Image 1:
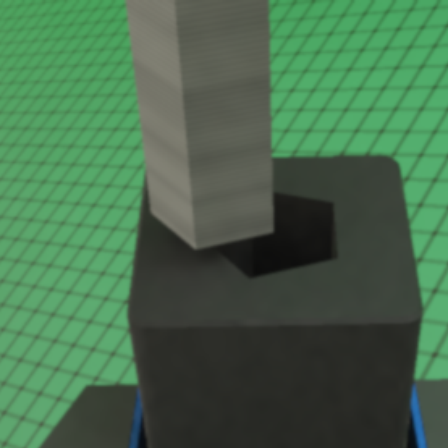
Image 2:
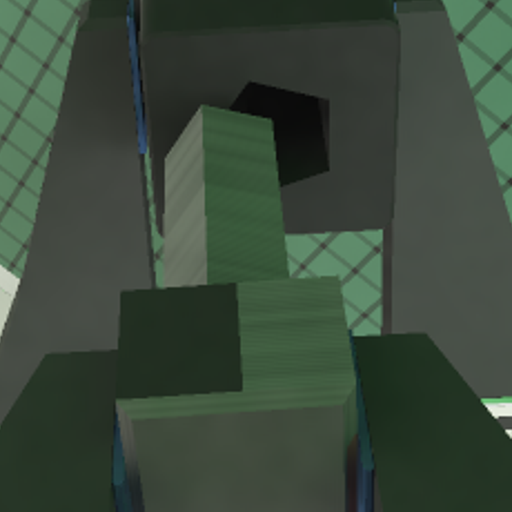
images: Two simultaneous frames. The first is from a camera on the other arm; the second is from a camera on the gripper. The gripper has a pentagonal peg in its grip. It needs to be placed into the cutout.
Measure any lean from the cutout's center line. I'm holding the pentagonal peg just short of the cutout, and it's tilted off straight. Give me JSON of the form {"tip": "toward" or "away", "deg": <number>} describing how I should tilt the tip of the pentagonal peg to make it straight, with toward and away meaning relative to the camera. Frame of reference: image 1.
{"tip": "away", "deg": 2.2}
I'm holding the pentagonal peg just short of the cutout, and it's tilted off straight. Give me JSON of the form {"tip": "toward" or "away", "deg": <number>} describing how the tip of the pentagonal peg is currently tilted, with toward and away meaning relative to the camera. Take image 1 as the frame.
{"tip": "toward", "deg": 2.2}
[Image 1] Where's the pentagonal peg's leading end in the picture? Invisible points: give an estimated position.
(218, 210)
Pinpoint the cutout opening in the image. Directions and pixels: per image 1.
(273, 230)
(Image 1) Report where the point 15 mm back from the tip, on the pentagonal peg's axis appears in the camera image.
(207, 43)
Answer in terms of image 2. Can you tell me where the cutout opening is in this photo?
(273, 139)
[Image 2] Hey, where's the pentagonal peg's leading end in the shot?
(224, 154)
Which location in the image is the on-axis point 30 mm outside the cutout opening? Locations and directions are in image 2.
(293, 335)
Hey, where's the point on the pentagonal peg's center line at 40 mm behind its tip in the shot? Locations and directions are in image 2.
(240, 429)
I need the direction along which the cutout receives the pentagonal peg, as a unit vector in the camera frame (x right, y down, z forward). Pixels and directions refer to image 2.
[-0.04, -0.66, 0.75]
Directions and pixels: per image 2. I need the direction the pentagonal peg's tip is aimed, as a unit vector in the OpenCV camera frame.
[-0.04, -0.64, 0.77]
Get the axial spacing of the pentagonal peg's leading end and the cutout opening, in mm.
2.3 mm
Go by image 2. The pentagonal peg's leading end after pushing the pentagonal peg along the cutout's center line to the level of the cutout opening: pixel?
(224, 142)
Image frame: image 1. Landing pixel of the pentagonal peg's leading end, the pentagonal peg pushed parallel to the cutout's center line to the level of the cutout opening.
(219, 231)
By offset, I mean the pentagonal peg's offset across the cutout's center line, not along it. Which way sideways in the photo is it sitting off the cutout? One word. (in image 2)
left
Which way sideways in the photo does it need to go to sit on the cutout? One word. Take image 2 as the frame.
right
